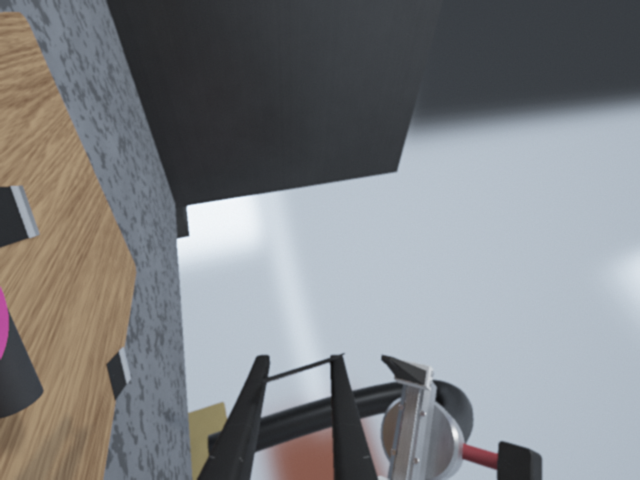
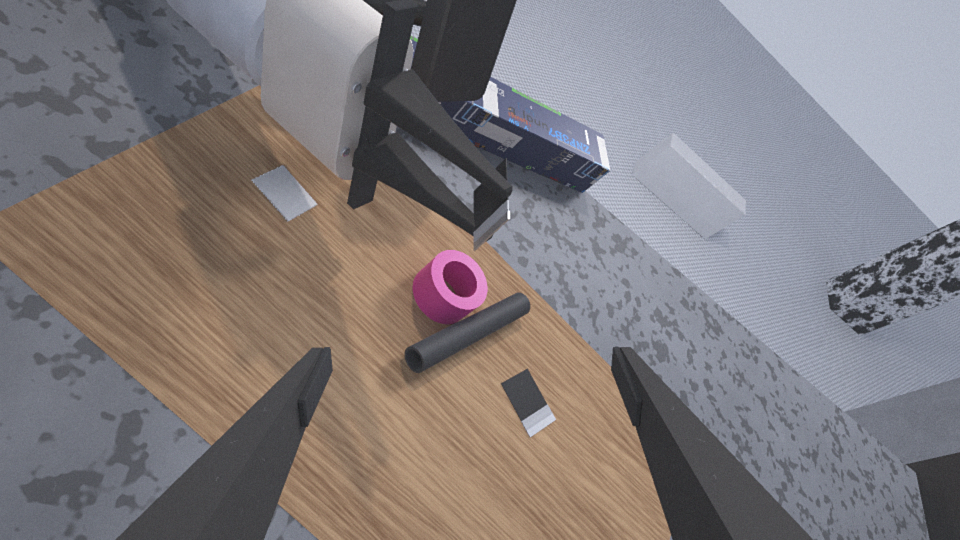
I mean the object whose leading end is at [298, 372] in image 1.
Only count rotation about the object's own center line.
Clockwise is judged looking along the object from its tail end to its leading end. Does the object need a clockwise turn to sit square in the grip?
Yes
